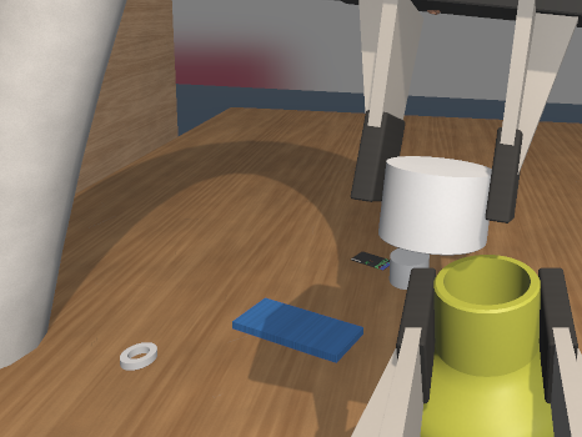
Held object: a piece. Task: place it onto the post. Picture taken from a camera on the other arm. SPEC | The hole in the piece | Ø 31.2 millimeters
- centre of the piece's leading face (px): x=432, y=236
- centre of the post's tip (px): x=487, y=279
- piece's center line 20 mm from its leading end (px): x=440, y=173
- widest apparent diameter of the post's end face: 102 px
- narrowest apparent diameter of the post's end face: 55 px
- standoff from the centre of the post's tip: 3.6 mm
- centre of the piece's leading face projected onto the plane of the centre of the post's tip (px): x=433, y=247
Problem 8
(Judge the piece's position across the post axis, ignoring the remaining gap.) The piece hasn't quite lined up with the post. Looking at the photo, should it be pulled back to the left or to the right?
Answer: It should be pulled back to the right.
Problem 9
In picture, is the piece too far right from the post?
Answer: No
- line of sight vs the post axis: 60°
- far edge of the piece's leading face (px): x=434, y=221
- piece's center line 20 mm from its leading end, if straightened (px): x=431, y=176
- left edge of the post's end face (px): x=435, y=281
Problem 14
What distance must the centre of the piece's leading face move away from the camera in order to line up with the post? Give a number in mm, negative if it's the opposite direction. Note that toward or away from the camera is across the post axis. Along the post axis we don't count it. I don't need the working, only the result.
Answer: -20.0
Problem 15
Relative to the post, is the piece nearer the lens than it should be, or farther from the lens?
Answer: Farther
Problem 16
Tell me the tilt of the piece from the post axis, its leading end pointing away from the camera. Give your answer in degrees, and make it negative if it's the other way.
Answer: -9
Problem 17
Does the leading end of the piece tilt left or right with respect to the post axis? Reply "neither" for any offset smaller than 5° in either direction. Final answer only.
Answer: left
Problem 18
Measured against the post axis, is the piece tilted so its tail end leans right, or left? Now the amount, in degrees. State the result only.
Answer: right, 7°
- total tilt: 12°
